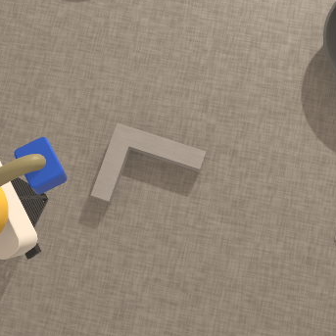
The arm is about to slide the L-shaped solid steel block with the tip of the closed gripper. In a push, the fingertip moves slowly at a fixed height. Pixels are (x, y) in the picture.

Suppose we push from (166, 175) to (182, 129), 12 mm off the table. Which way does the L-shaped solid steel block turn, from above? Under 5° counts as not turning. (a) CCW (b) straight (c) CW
a
